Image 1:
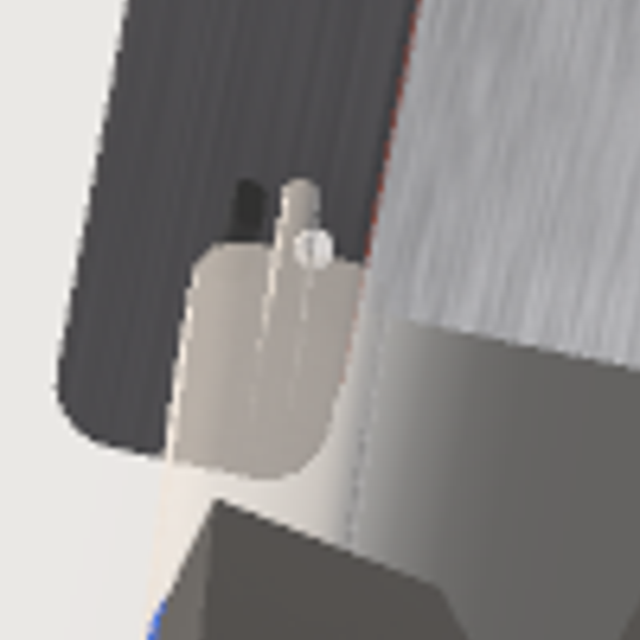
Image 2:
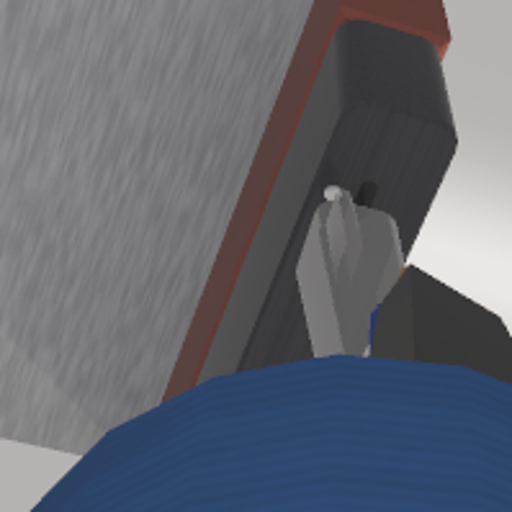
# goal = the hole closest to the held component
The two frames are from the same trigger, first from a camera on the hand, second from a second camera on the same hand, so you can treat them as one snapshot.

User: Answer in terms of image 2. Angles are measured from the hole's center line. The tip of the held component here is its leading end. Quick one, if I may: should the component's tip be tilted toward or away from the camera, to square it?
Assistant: Toward

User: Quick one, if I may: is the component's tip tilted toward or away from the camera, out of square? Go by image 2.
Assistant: Away

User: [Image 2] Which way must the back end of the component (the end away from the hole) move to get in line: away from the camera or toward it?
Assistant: Away from the camera

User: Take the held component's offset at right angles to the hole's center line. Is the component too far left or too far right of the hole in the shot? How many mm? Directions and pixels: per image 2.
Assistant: Left, 3.0 mm

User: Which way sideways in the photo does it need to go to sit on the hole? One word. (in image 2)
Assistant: right

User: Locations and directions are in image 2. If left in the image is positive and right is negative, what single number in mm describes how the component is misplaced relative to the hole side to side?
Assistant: +3.0 mm

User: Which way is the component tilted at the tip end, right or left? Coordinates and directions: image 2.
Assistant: Left

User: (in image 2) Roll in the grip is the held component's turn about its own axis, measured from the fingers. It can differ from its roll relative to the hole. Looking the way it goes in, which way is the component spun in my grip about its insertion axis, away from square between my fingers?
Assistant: Counterclockwise
